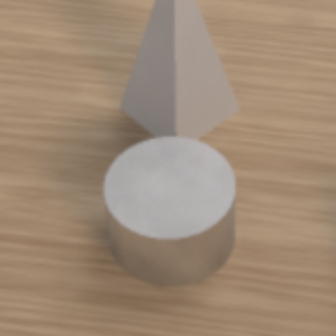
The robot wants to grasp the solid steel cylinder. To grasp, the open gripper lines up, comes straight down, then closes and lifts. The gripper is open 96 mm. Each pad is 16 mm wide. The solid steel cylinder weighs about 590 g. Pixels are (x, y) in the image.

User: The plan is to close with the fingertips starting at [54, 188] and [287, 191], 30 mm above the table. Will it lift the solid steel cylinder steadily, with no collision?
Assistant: Yes.
